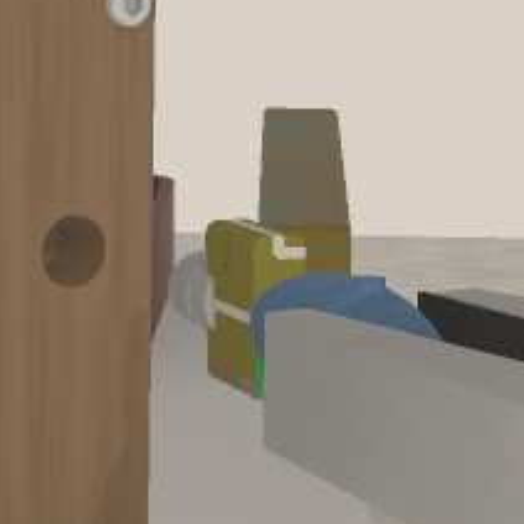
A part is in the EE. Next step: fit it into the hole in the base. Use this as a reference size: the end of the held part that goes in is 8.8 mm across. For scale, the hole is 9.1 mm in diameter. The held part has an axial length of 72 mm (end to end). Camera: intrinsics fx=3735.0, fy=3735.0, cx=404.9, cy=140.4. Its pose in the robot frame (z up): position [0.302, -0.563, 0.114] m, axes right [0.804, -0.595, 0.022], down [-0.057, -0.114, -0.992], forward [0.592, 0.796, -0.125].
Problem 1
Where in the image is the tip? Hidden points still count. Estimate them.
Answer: (202, 286)
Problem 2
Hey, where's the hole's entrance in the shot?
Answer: (73, 251)
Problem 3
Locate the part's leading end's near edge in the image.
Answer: (170, 277)
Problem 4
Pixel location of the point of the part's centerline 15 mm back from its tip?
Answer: (242, 303)
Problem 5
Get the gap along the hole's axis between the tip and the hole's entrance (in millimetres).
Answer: 17.6
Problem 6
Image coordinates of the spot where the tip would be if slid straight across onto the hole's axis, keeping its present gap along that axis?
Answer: (152, 272)
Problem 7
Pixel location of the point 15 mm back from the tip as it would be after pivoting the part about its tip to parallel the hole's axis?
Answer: (274, 305)
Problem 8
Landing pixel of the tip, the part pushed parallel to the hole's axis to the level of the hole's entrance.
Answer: (123, 265)
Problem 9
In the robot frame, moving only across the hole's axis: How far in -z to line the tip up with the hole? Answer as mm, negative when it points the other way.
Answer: -2.3
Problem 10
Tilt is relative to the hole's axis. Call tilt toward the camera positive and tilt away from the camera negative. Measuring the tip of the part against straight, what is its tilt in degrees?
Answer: -15°
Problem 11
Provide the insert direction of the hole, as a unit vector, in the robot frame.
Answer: [0.00, 1.00, 0.00]
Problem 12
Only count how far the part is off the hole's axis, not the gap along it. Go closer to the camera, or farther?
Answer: Closer.
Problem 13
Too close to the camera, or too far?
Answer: Too far.
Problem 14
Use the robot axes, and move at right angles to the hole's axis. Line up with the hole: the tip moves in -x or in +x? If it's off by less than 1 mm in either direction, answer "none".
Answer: -x
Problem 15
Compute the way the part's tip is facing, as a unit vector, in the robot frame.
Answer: [0.27, 0.96, -0.03]
